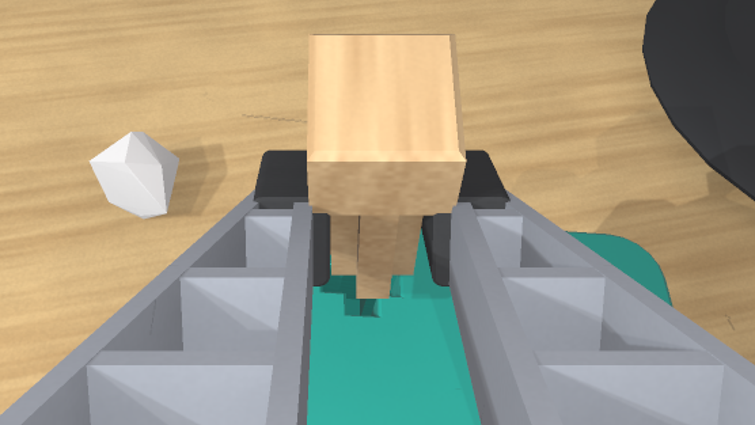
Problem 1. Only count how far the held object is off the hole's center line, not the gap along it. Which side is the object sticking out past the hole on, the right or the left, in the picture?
right
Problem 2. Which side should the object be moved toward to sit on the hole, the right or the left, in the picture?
left
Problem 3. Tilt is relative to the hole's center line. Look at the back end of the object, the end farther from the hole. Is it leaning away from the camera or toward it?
Toward it
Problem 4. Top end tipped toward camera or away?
toward
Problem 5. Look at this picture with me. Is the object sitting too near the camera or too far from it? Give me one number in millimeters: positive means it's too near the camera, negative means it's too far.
+2.1 mm
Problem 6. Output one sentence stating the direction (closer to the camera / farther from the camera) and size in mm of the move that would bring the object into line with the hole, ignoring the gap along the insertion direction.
Move it 2.1 mm farther from the camera.
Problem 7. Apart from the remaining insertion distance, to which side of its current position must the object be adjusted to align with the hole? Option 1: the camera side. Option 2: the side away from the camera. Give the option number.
2
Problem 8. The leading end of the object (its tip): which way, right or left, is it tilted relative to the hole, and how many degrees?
Right, 5°
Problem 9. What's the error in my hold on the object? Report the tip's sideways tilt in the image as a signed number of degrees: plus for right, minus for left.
5°
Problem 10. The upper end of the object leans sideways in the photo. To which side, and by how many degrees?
Left, 5°
